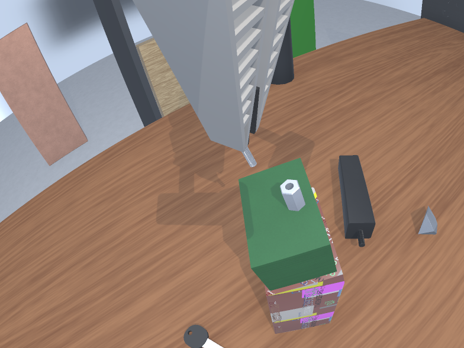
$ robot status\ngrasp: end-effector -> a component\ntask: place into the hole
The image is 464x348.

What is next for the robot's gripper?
Tilt the component's rear end 3.0 deg right and 9.4 deg toward the camera, pivoting on its tip. Move the component 11.8 mm right and 21.2 mm toward the camera. Then guide it straight in.

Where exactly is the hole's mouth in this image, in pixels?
(289, 186)

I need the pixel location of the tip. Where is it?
(253, 164)

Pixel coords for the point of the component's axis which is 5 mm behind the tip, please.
(249, 157)

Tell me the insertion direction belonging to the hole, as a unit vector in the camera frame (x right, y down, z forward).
[0.36, 0.56, 0.74]

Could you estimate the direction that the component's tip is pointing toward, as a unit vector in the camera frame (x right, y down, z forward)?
[0.44, 0.65, 0.62]

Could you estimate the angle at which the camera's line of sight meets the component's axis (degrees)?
58.0 deg

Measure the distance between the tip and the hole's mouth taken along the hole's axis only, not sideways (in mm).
3.0 mm

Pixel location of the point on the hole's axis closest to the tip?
(287, 182)

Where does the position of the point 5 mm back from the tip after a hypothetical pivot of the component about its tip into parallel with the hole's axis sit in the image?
(250, 158)

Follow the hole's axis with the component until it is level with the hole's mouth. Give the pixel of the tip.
(255, 168)
